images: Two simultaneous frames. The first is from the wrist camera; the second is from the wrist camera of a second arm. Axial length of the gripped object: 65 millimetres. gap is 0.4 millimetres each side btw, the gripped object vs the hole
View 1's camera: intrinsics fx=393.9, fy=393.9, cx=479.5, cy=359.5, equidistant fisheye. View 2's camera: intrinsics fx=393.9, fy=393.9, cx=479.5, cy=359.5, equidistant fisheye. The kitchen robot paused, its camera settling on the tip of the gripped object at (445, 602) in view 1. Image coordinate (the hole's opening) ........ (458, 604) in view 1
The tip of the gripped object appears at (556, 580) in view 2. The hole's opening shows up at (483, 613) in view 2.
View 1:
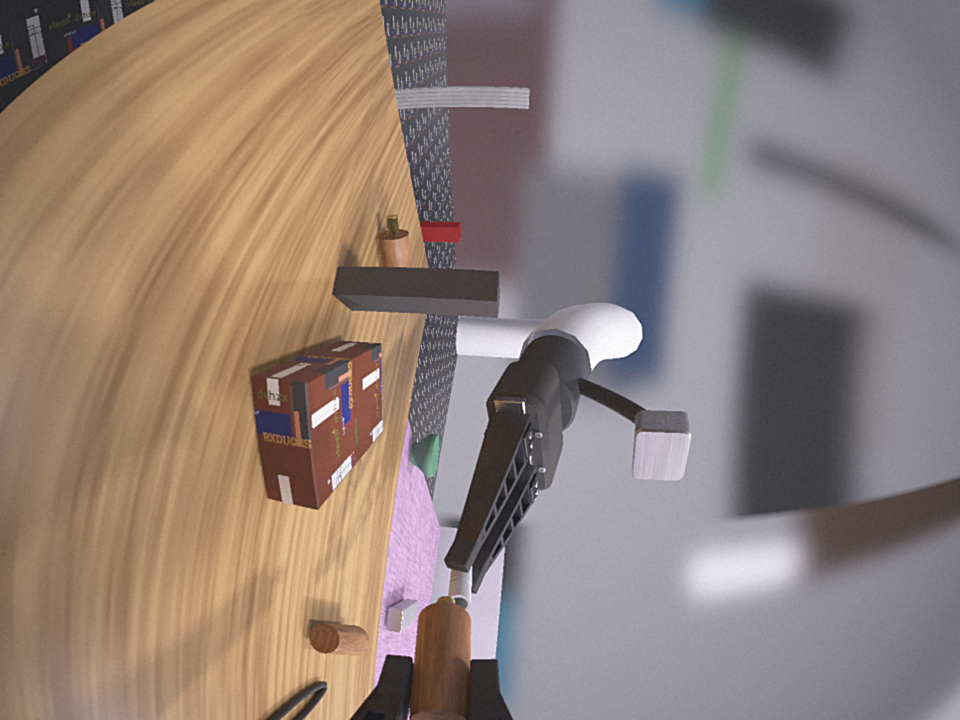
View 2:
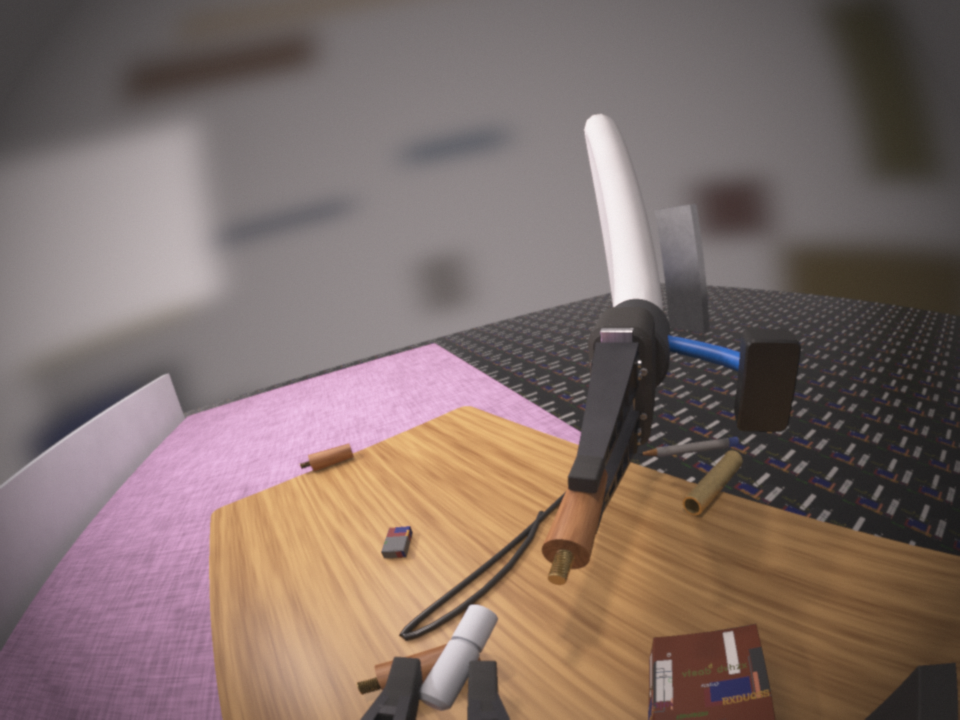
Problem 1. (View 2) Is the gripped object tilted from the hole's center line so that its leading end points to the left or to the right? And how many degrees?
right, 1°

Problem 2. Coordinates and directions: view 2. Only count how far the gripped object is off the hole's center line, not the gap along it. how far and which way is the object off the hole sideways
19.9 mm right

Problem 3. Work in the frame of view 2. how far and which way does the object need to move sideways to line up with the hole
19.9 mm left

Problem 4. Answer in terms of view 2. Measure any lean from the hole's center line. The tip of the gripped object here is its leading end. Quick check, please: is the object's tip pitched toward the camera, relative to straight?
No
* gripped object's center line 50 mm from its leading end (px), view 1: (440, 690)
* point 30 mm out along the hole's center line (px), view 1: (456, 643)
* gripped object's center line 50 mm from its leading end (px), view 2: (585, 494)
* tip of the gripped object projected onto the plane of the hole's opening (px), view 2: (536, 631)
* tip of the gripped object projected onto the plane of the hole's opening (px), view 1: (449, 572)

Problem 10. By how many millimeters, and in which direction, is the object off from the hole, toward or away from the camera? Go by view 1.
19.2 mm toward the camera

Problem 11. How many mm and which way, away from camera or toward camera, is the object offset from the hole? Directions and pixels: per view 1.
19.2 mm toward the camera.
